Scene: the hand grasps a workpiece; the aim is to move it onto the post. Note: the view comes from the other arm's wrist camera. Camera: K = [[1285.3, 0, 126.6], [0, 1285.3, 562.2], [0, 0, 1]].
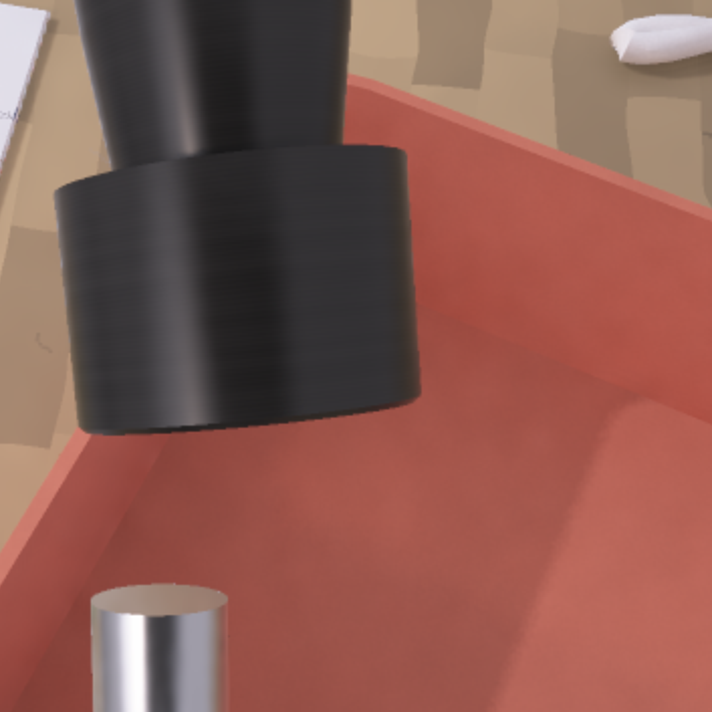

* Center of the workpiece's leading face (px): (247, 415)
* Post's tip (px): (159, 599)
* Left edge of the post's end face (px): (90, 599)
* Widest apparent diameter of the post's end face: 137 px
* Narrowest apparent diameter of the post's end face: 31 px
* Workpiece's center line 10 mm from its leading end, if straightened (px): (247, 204)
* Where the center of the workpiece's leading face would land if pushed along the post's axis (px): (247, 626)
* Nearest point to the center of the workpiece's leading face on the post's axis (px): (156, 406)

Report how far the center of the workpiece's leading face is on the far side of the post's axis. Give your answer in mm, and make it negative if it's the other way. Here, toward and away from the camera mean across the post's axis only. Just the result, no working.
-6.1

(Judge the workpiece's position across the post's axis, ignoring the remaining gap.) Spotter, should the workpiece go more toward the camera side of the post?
No

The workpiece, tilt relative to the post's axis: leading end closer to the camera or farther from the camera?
Closer

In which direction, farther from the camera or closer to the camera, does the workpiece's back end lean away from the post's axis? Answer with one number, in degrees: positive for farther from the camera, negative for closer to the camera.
2
